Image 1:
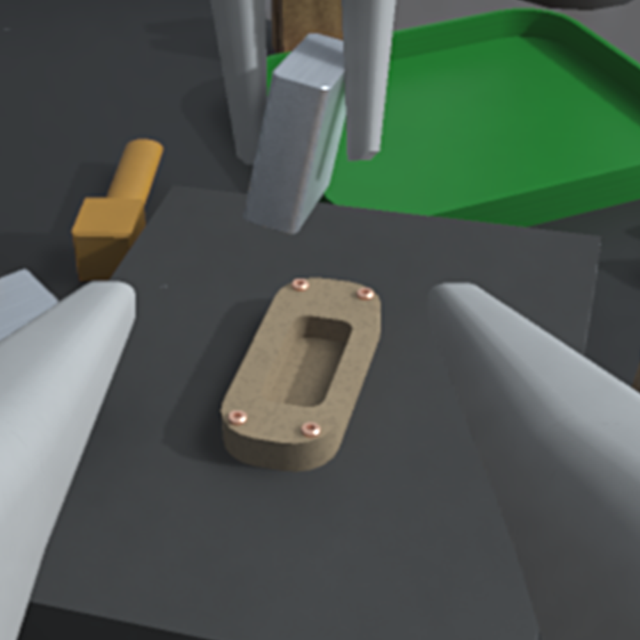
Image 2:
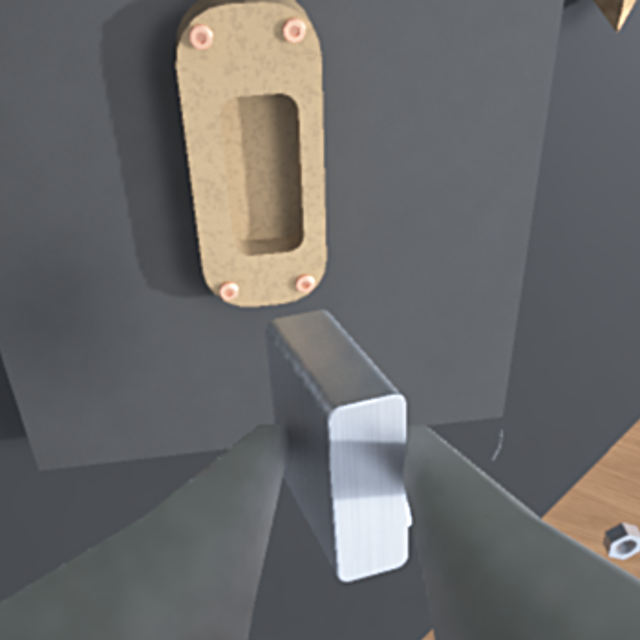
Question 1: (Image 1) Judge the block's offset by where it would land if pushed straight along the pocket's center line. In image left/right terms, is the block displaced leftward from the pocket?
Yes

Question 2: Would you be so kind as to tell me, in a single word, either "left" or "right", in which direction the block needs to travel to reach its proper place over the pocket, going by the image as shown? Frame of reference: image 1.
right

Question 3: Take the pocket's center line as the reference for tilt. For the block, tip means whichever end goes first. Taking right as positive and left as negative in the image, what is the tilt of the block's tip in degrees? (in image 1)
-13°

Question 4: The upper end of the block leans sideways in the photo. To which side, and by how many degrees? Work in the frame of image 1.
Right, 13°

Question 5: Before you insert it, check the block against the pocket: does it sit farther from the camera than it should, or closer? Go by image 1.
Closer

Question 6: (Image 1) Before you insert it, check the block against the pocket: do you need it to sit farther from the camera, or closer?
Farther

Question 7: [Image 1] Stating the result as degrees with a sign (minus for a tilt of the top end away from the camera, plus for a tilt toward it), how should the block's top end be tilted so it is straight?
+6°

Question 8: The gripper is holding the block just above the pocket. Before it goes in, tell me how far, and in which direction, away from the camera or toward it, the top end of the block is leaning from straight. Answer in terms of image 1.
6 degrees, away from the camera
